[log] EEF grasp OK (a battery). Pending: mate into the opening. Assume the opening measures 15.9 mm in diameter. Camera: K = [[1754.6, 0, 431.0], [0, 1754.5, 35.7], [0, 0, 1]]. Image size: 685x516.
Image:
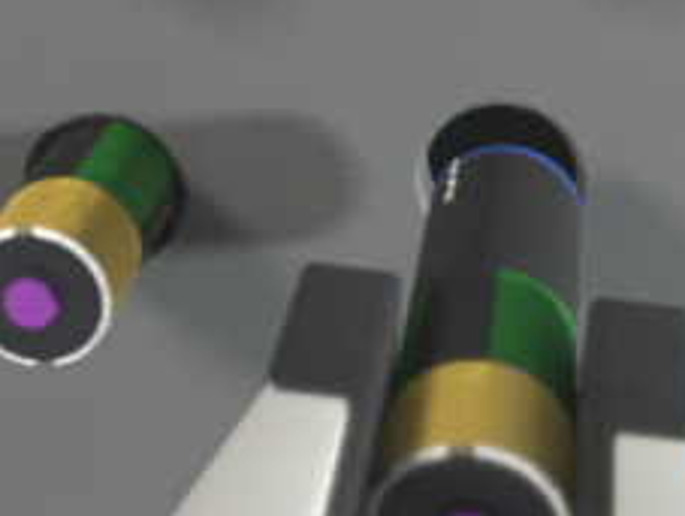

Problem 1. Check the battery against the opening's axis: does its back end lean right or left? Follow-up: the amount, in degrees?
1° right

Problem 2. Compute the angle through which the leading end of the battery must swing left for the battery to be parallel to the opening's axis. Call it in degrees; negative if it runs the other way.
-1

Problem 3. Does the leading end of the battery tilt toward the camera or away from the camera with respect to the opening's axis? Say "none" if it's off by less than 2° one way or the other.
none

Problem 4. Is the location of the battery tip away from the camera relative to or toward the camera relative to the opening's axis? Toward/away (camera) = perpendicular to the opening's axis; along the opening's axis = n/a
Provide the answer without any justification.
Toward

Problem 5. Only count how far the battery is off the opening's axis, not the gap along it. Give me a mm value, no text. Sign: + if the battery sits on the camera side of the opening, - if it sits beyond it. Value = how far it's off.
2.2
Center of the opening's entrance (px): (499, 180)
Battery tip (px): (504, 213)
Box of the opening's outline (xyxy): [421, 108, 577, 250]
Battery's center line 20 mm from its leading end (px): (492, 318)
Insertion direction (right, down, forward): [0.10, -0.34, 0.94]
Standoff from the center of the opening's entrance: 11.8 mm
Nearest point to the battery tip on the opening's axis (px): (491, 232)
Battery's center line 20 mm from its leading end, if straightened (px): (489, 316)
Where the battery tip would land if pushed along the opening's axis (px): (512, 162)
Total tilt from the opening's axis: 1°
